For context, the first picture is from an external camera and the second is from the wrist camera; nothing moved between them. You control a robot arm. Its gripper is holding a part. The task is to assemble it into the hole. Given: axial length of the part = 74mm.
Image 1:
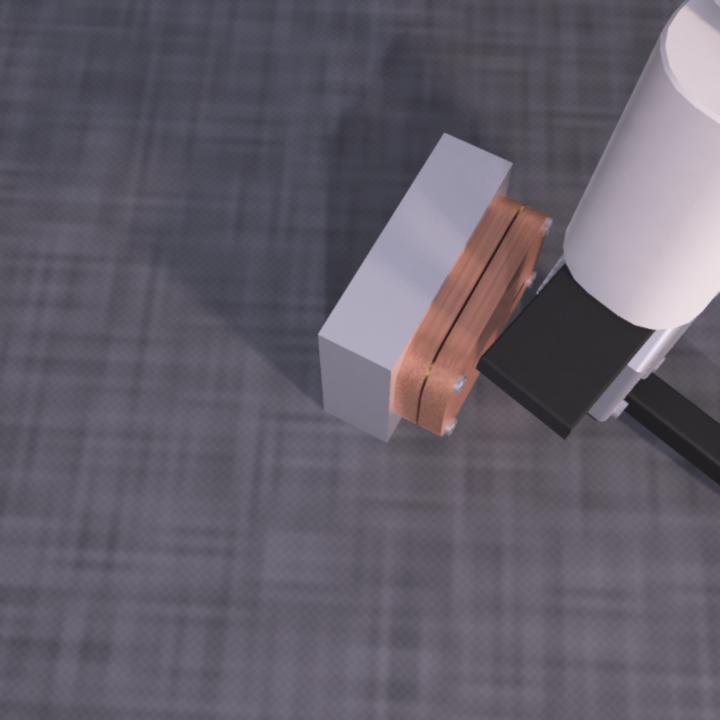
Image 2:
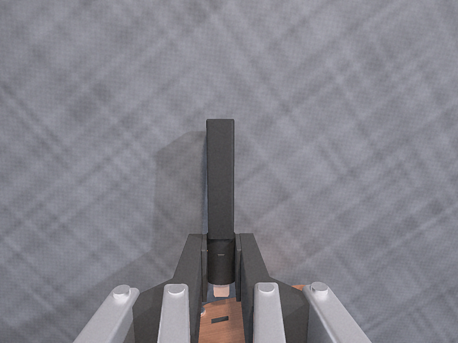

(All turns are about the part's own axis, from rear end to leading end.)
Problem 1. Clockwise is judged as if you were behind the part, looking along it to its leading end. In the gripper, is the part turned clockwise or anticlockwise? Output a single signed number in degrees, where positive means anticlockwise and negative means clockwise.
0
